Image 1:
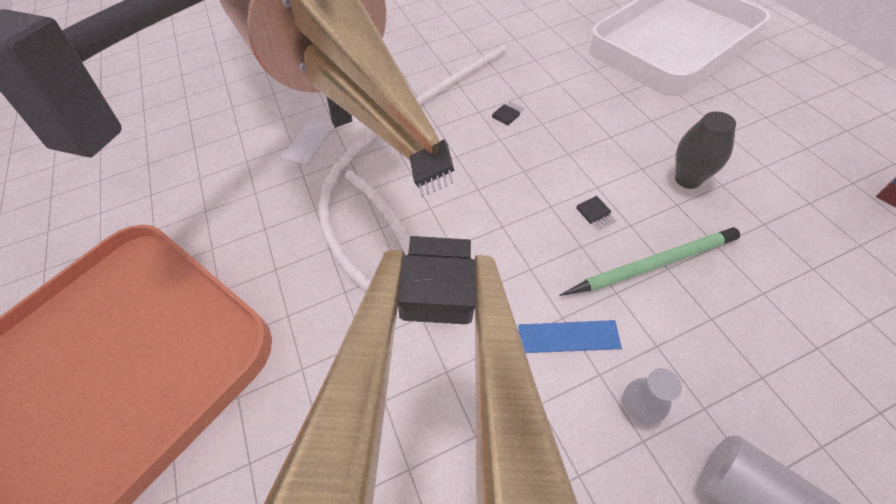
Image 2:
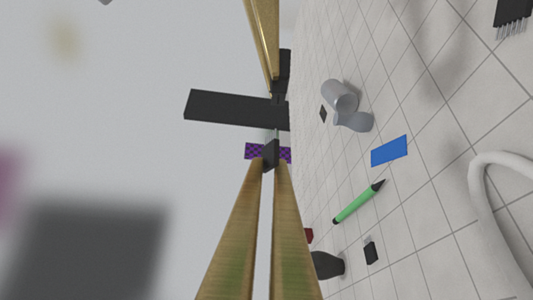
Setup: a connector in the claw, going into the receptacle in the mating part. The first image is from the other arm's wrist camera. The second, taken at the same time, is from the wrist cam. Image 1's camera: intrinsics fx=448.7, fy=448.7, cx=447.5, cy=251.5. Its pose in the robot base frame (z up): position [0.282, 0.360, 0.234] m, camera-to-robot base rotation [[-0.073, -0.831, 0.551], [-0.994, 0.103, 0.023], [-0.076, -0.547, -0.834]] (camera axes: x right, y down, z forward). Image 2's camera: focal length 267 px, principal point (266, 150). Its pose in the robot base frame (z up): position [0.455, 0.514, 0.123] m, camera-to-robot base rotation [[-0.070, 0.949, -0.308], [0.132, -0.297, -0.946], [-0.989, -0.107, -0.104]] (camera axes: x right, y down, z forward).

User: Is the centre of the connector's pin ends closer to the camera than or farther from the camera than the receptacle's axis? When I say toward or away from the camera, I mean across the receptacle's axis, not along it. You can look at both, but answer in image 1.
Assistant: Closer
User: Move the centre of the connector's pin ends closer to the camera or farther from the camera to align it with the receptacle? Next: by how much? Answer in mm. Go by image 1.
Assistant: Farther, 4 mm
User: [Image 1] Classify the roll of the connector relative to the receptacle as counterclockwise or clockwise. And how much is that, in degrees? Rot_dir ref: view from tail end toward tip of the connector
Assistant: Clockwise, 27.0 degrees
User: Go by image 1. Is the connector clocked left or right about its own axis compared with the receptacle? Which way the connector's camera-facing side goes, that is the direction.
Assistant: Left
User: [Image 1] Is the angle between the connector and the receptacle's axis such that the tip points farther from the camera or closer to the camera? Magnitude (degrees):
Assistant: Closer, 1.7 degrees
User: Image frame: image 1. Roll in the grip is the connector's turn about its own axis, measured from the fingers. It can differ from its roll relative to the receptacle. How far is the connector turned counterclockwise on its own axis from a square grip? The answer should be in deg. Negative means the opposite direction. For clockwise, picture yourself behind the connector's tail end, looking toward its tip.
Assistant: -26.8
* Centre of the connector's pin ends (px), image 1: (437, 190)
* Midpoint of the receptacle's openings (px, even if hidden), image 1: (440, 244)
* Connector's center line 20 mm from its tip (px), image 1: (429, 154)
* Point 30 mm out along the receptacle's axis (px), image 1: (444, 182)
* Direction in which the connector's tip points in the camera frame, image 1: [0.17, 0.80, -0.57]
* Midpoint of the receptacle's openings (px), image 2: (278, 99)
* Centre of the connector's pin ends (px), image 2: (270, 133)
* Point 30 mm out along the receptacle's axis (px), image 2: (275, 146)
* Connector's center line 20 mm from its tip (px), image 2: (269, 164)
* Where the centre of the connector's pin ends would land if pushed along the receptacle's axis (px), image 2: (272, 98)
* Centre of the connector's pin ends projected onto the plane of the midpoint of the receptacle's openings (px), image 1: (433, 237)
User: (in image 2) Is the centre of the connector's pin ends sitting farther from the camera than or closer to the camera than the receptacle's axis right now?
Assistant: Closer
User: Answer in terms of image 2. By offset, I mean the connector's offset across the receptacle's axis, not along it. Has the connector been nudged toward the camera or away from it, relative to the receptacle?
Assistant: Toward it
